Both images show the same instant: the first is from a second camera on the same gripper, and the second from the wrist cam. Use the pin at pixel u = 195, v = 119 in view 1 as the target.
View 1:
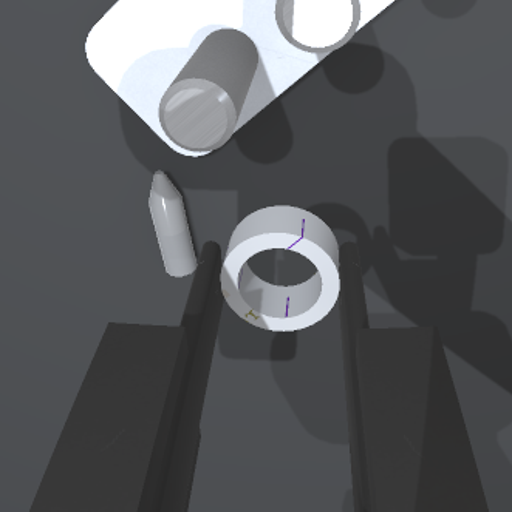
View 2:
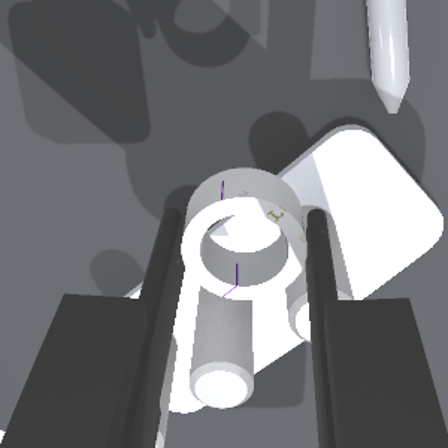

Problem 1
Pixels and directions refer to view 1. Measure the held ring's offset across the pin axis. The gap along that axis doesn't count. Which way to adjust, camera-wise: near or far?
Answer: Near.
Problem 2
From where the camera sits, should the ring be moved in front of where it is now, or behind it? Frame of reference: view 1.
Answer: in front
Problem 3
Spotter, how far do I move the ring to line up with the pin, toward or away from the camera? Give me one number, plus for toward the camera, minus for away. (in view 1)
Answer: +29 mm
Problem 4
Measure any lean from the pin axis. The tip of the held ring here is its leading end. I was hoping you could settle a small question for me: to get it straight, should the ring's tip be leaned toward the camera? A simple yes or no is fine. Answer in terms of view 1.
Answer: Yes
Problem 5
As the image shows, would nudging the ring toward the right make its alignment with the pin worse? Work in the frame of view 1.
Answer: Yes
